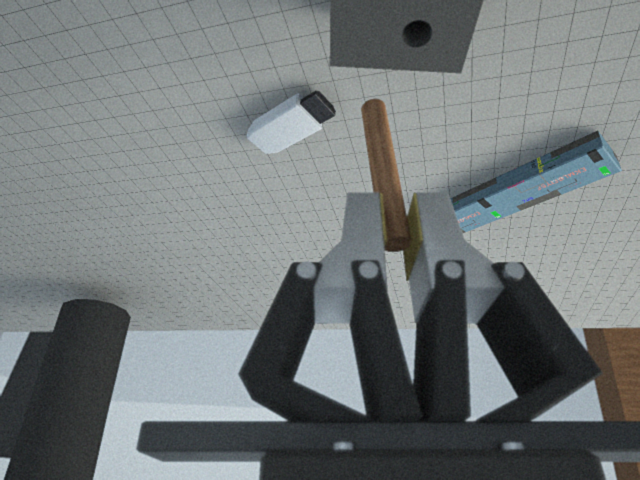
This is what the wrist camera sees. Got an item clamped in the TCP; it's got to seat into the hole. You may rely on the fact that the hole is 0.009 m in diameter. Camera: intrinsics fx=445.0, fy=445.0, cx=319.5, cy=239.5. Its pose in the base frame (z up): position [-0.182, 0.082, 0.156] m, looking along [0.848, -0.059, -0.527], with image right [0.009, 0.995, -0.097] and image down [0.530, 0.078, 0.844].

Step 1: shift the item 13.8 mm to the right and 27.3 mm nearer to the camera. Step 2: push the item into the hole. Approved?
Not yet. Tilt the item's rear end 9° to the left, pivoting on its tip. Then make that move, and slide it straight in.
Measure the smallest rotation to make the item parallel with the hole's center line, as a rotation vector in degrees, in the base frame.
[9, 0, 0]
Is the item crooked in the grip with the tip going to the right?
no
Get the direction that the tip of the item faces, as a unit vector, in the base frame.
[0.01, -0.15, -0.99]
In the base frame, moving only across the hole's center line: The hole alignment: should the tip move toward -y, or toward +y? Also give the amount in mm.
+y, 10.5 mm
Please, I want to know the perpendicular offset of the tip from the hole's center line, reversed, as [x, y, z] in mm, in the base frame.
[-28.7, 10.5, 0.0]
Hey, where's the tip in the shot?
(373, 108)
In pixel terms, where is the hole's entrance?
(417, 34)
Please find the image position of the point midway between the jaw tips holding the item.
(392, 216)
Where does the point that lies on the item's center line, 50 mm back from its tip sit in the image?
(393, 223)
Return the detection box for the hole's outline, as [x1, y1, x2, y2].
[402, 20, 432, 47]
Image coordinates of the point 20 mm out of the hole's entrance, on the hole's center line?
(418, 77)
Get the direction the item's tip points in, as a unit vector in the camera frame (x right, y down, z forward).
[-0.05, -0.84, 0.54]
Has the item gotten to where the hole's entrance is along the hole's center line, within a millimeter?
yes
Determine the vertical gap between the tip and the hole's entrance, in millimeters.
0.8 mm
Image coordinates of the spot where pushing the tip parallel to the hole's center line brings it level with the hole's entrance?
(373, 106)
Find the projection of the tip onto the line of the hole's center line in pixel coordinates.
(417, 35)
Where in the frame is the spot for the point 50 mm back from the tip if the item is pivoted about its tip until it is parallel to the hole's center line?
(367, 224)
